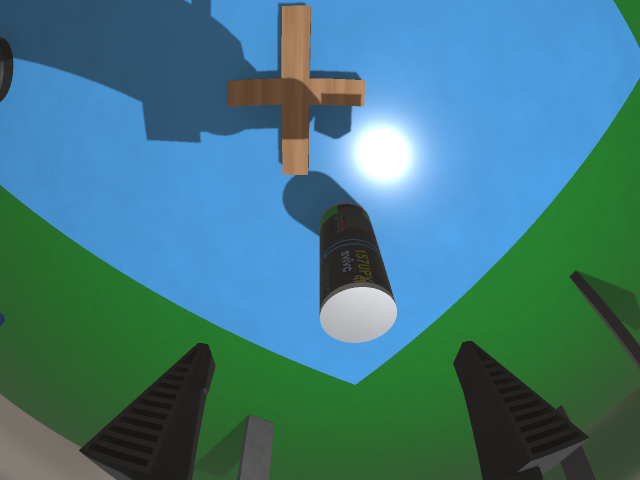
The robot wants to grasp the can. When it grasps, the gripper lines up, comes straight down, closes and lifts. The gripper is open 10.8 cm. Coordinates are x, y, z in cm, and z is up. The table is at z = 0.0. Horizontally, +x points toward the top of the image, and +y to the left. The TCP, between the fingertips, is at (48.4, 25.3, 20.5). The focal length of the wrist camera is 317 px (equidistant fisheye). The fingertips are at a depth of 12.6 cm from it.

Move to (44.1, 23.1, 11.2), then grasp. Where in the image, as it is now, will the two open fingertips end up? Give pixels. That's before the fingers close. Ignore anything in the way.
(286, 294) and (429, 293)

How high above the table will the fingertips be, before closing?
11.2 cm

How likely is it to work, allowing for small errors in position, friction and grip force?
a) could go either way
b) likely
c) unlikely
b
